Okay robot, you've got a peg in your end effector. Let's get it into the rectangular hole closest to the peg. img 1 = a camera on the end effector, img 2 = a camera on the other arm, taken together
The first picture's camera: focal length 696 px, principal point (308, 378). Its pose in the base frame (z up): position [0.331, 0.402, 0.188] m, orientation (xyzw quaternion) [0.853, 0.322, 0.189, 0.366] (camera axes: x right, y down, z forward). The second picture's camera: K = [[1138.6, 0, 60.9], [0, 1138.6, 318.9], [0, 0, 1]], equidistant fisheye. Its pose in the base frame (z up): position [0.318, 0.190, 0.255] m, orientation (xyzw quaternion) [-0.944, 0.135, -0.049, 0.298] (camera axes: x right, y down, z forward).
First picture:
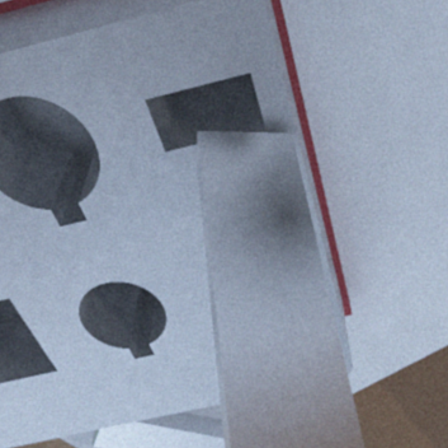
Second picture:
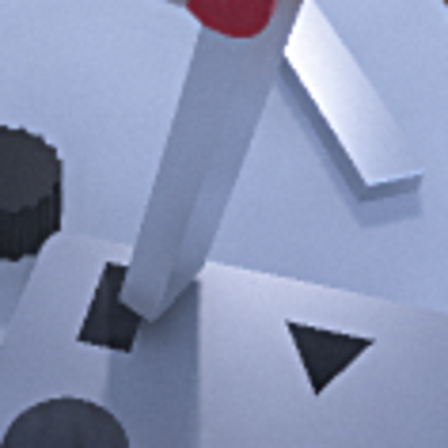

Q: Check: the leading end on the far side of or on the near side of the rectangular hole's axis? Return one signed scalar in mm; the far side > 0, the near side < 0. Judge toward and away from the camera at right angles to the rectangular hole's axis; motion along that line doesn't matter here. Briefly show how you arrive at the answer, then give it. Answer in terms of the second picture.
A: The second picture: leading end at (160, 286), rectangular hole at (117, 306)
The first picture: leading end at (243, 148), rectangular hole at (206, 113)
Let g be the gap along the axis, d the offset away from the second picture's camera, and s the offset to the right in the second picture
s ≈ 10.2 mm
In the second picture it looks 4.3 mm out along the axis: 0.6 g + 0.8 d - 0.02 s = 4.3
In the first picture it looks 6.3 mm out along the axis: 0.4 g - 0.57 d + 0.72 s = 6.3
Solving: g = 2.6 mm, d = 3.7 mm
=> 3.7
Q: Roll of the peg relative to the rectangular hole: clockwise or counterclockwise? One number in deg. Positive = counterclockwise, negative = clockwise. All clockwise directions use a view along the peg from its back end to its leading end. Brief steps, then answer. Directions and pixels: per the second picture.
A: Across its leading end, its midline runs from (146, 277) to (174, 296)
Matched to the rectangular hole, that would run from (144, 281) to (176, 292)
So it's rolled about 19° clockwise
=> -19
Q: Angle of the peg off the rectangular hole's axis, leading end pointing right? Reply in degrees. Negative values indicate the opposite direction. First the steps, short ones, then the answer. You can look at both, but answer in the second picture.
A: Leading end at (160, 286)
50 mm back along its center line: (210, 141)
If it were straight, that would be at (162, 136)
The difference has a component of 48.3 px right
At about 4.87 px/mm, that's 48.3 / 4.87 = 9.9 mm
Its back end leans asin(9.9 / 50) = 11° that way, so its leading end points left
=> -11
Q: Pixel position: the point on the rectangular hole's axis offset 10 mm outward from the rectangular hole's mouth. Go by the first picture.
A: (204, 133)
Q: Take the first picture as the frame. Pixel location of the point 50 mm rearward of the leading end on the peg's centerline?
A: (269, 307)
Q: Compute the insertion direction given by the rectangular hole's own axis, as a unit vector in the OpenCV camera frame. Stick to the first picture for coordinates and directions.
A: [-0.07, -0.70, 0.71]
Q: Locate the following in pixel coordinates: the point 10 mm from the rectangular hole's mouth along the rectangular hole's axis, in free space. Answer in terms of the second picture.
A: (116, 280)
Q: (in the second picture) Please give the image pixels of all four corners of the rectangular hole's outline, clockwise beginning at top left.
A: (106, 261), (157, 272), (129, 353), (76, 341)
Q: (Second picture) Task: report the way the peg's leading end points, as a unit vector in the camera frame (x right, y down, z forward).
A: [-0.14, 0.57, 0.81]
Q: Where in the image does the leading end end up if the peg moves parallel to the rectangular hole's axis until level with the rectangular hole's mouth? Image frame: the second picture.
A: (160, 293)
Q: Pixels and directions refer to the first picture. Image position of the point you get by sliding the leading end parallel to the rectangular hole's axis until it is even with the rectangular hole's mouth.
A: (243, 142)
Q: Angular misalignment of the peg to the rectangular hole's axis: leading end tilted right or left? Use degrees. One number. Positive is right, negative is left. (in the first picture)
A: -6
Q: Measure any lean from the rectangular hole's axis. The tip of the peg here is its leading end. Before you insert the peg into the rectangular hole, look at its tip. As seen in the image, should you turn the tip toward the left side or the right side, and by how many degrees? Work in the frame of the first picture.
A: The right side, 6 degrees
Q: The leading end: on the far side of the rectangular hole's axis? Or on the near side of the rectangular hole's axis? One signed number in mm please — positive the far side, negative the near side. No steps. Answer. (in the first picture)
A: 6.3
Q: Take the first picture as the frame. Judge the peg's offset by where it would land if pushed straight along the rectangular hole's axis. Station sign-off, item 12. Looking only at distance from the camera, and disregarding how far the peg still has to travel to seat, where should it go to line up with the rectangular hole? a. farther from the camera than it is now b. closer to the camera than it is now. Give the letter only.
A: b
